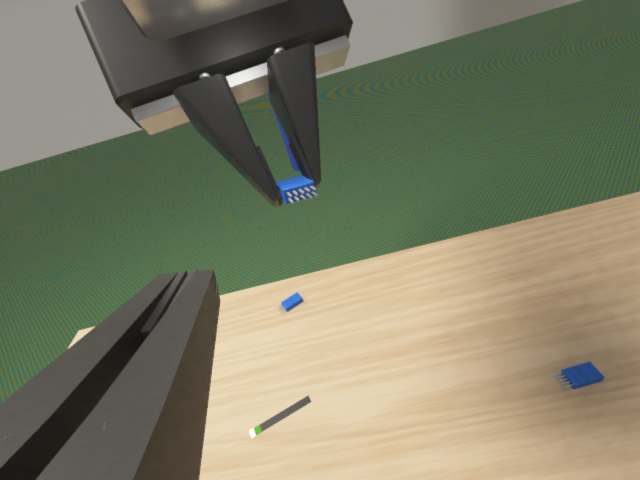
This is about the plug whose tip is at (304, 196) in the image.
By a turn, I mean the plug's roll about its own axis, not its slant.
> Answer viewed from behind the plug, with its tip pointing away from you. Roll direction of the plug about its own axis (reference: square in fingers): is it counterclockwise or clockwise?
counterclockwise
